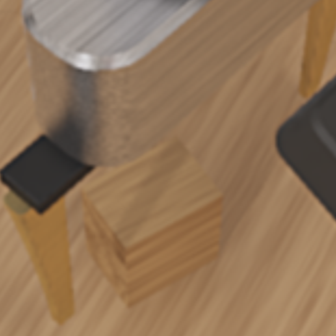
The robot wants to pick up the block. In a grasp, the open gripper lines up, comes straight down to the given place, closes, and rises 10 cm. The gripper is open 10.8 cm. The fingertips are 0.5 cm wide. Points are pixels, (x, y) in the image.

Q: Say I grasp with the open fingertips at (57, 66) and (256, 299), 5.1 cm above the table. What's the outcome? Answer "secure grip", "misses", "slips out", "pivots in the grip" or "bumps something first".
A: misses
